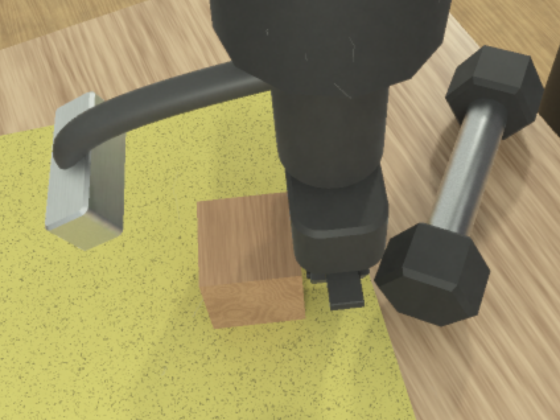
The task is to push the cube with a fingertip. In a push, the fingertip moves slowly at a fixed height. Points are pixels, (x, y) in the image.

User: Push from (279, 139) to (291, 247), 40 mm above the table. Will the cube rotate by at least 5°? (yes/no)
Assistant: yes
